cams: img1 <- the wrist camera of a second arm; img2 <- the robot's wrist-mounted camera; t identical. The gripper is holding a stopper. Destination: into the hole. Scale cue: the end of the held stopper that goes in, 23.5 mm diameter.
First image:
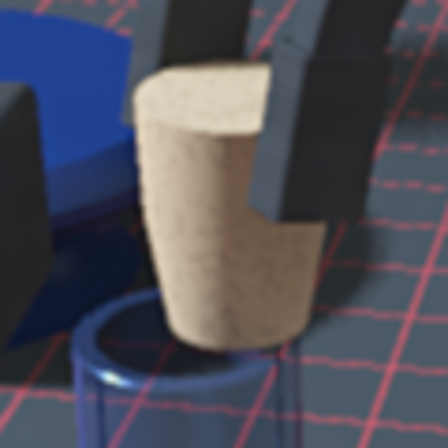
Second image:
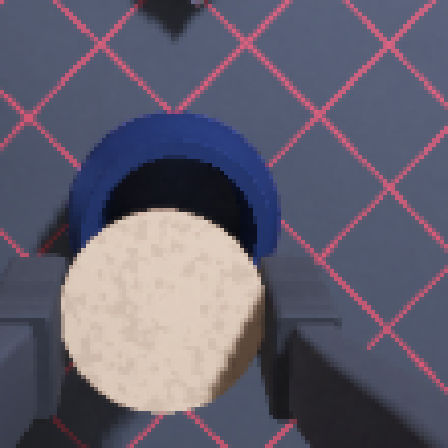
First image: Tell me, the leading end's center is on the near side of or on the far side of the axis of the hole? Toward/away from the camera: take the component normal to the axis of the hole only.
far side
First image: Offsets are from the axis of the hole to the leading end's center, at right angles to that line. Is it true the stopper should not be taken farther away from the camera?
Yes
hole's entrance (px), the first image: (187, 334)
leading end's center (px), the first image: (239, 318)
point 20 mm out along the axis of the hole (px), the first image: (183, 196)
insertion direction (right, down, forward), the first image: [-0.05, 0.91, 0.41]
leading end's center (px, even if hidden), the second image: (162, 281)
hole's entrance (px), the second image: (176, 236)
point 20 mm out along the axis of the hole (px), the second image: (178, 248)
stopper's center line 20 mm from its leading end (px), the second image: (162, 299)
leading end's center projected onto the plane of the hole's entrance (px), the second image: (162, 279)
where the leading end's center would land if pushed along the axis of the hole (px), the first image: (239, 327)
